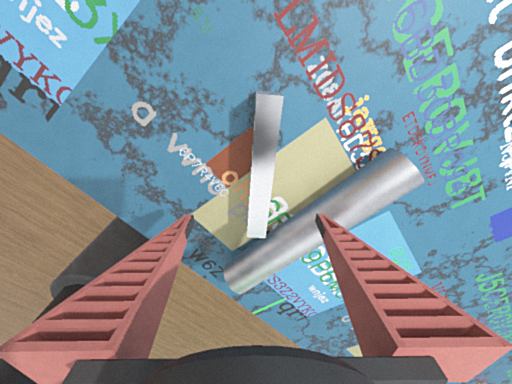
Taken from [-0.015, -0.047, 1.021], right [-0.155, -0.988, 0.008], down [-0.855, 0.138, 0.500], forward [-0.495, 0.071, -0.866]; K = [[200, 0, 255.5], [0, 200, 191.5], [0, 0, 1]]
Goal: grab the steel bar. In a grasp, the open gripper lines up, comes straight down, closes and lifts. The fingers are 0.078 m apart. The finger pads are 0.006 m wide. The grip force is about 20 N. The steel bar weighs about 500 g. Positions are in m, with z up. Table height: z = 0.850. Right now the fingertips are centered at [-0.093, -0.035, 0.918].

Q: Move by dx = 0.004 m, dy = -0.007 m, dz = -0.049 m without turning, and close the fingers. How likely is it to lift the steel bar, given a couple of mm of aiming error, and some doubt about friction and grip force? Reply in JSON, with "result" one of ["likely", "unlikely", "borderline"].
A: {"result": "likely"}

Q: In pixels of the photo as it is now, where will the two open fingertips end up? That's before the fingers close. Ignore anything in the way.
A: [215, 178] and [308, 177]

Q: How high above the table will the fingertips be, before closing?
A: 0.020 m

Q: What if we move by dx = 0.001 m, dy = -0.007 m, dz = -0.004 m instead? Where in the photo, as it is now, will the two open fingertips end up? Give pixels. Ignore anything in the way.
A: [205, 212] and [324, 211]

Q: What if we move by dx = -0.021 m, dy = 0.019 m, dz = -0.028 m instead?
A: [189, 220] and [283, 220]

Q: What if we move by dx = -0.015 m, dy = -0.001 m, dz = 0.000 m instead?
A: [202, 234] and [316, 234]

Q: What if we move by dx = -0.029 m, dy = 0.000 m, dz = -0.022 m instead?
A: [212, 229] and [308, 229]
